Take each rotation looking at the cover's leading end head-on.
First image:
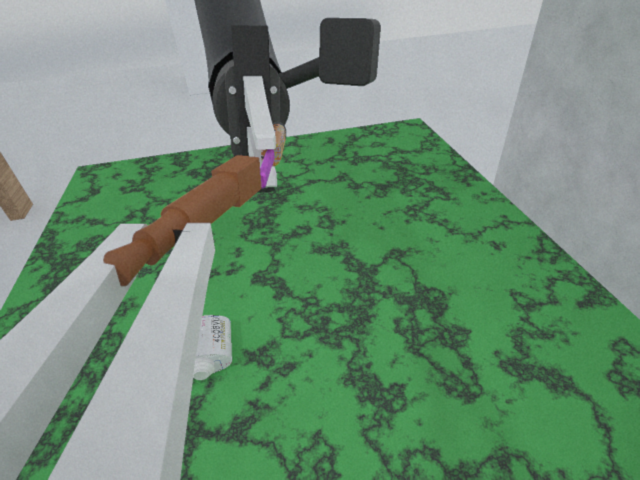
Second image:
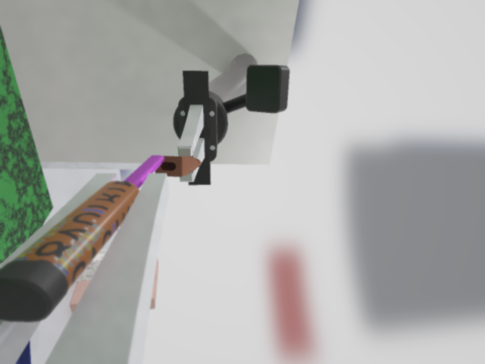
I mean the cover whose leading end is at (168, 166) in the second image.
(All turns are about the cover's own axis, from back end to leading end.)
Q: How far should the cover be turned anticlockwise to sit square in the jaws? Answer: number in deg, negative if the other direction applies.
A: 0

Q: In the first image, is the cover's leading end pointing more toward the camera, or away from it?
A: away
